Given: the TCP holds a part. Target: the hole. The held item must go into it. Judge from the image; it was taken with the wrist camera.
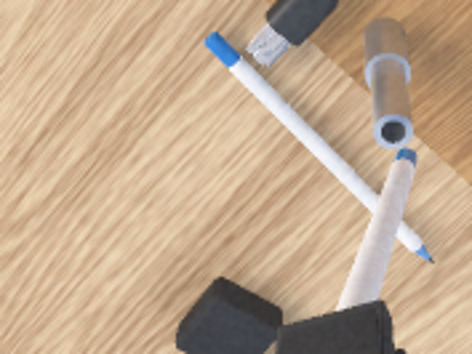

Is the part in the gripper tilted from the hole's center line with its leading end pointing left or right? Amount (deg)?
7° right
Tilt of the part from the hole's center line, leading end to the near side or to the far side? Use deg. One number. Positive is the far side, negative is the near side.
17
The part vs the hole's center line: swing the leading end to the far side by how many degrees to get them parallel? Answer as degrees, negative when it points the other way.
-17
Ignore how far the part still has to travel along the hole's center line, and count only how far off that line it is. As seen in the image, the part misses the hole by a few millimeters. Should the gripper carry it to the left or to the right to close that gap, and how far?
To the left, 3.4 mm
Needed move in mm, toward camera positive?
3.3 mm
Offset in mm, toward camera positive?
-3.3 mm
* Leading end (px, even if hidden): (406, 158)
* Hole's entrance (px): (393, 132)
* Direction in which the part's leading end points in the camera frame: [0.15, -0.28, 0.95]
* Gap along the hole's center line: 12.2 mm
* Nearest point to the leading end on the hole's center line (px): (395, 150)
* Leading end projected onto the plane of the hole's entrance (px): (404, 139)
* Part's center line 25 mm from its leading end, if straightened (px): (411, 200)
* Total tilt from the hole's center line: 18°
